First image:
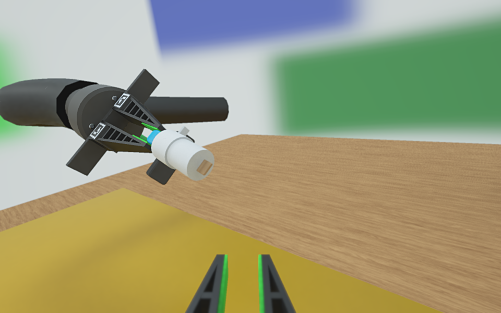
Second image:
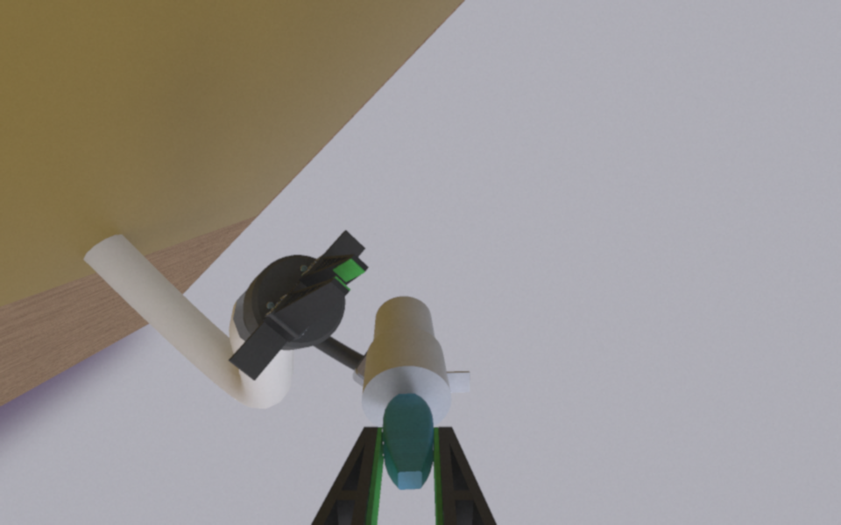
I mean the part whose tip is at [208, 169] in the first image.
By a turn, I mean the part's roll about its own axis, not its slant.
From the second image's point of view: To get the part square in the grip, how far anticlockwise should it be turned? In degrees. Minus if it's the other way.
0
